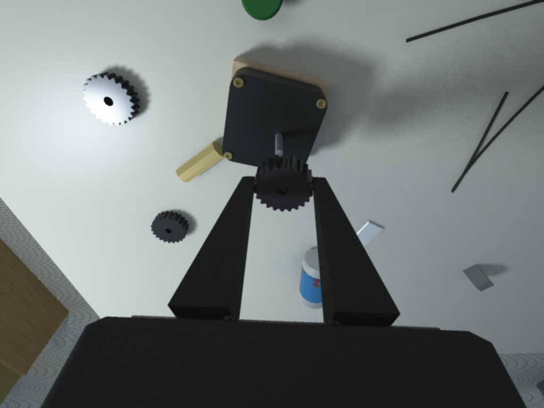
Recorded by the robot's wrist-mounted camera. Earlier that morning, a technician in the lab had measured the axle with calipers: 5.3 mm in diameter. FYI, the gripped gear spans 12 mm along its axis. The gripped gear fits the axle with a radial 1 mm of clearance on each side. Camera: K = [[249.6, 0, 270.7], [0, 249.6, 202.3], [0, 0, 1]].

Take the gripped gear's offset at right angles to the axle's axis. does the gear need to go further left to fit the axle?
yes
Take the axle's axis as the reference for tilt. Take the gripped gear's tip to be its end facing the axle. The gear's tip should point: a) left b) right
a
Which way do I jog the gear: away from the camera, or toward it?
toward
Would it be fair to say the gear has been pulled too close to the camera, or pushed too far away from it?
pushed
